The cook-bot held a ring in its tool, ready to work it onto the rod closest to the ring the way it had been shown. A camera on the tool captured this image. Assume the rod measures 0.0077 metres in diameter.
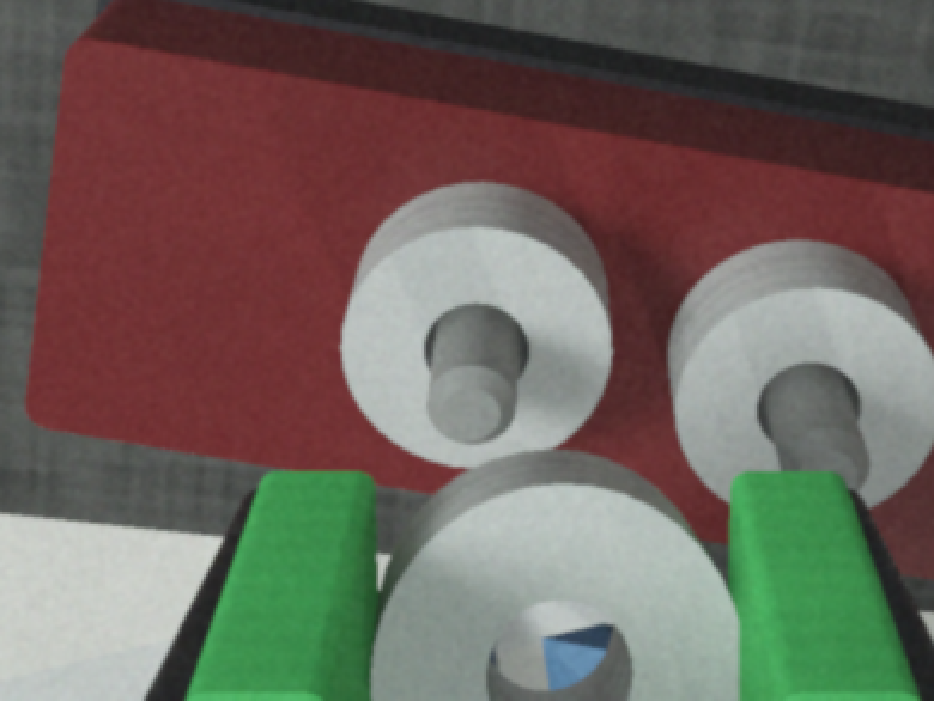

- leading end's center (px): (546, 621)
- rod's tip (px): (470, 414)
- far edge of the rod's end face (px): (469, 439)
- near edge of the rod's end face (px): (471, 388)
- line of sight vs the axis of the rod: 32°
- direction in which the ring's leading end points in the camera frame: [-0.09, 0.06, 0.99]
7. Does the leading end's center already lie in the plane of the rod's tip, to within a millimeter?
no
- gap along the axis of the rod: 21.7 mm
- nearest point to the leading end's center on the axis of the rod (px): (455, 581)
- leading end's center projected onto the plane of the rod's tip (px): (547, 449)
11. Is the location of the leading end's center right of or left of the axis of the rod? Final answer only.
right
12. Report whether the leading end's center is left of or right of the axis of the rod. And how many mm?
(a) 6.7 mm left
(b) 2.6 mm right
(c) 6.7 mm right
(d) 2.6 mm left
c
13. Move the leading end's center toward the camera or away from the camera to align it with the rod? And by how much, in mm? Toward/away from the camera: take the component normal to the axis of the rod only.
3.1 mm toward
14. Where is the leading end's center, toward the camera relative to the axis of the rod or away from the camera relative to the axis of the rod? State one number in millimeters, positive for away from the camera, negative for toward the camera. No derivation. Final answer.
3.1
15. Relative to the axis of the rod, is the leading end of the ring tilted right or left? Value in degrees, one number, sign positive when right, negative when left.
-4
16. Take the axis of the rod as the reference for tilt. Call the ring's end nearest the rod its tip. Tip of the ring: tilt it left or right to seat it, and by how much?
Right by 4°
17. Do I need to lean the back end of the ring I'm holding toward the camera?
No.
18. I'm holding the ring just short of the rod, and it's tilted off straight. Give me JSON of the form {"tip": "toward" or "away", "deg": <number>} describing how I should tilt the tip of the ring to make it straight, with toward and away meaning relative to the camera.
{"tip": "toward", "deg": 20}
